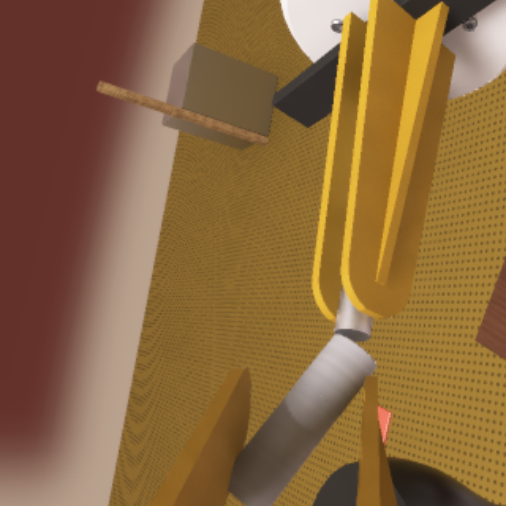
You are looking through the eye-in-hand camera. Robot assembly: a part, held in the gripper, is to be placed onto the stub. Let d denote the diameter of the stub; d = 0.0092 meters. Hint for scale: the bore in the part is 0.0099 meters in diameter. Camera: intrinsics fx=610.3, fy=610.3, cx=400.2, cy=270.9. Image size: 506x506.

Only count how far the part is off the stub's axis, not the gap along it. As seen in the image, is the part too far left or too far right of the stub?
Too far right

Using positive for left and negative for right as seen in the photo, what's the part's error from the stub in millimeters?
-2 mm

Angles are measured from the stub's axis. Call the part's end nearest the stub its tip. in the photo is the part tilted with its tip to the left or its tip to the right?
right

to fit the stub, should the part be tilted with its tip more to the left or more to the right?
left
